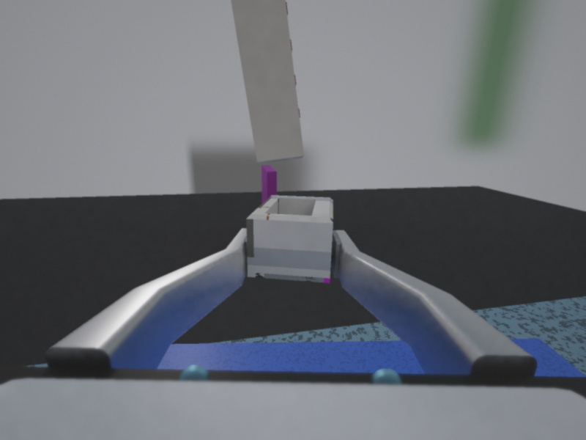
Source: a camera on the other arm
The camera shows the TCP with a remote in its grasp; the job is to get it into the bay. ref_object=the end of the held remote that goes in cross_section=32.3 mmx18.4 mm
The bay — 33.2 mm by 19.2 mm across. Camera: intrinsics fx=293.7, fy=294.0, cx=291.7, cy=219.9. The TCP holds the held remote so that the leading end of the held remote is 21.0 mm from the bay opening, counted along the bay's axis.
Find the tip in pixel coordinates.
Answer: (280, 158)

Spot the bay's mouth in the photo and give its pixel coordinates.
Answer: (293, 205)

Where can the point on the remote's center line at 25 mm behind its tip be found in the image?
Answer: (272, 98)

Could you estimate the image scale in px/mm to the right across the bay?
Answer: 2.2

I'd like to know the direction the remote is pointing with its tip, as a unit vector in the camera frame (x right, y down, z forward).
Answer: [0.13, 0.96, 0.26]

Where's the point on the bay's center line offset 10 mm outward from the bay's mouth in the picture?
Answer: (293, 184)

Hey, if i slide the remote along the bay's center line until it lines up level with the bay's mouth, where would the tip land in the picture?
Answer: (280, 205)

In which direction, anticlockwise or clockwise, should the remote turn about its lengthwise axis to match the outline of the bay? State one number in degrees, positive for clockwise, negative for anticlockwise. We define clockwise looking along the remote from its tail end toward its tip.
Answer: 10

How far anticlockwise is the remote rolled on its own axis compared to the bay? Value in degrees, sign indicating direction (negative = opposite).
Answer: 10

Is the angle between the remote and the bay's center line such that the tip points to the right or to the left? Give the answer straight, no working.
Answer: right

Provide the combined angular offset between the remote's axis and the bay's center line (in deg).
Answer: 9°
